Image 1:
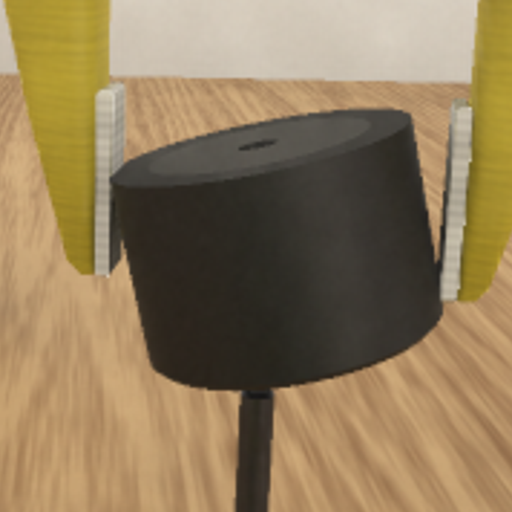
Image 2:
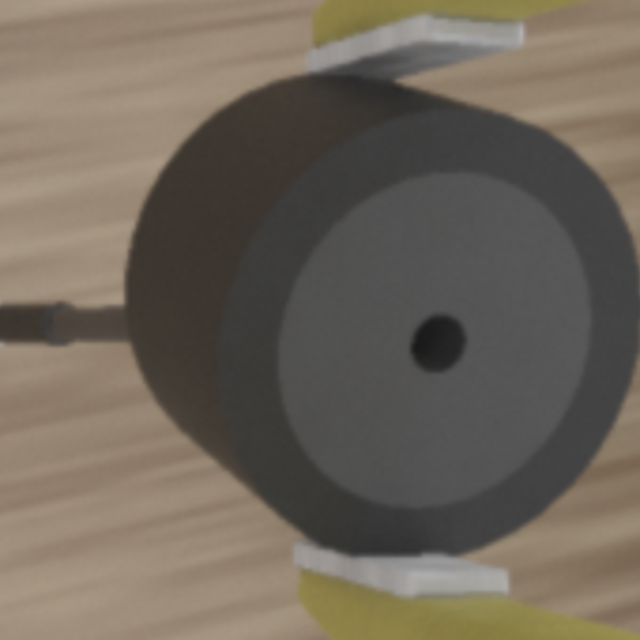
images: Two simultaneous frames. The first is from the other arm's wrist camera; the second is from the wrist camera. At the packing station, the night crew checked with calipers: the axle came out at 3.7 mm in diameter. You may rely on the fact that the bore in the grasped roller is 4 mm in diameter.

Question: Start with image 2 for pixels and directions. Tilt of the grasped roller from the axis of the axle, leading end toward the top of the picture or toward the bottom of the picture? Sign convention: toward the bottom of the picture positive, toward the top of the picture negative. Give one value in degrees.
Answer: -14

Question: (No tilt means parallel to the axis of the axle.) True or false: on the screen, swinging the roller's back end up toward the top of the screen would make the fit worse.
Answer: False

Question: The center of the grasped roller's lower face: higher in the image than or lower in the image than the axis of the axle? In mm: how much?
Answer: Higher, 3.6 mm
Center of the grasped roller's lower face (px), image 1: (295, 335)
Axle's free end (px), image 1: (257, 388)
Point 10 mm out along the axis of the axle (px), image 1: (262, 297)
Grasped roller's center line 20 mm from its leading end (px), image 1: (258, 149)
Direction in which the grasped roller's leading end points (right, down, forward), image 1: [0.21, 0.95, 0.21]
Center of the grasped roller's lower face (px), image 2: (316, 277)
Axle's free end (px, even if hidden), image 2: (285, 325)
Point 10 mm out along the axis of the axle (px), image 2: (338, 325)
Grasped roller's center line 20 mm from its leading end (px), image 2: (435, 342)
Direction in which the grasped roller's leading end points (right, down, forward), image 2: [-0.33, -0.28, 0.90]
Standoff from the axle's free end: 6.1 mm
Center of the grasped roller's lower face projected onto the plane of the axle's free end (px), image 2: (285, 278)
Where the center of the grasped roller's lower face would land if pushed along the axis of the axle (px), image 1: (291, 390)

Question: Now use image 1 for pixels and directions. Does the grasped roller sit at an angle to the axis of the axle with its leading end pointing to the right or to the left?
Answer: Right

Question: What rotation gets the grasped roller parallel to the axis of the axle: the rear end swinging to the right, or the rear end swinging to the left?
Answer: Right
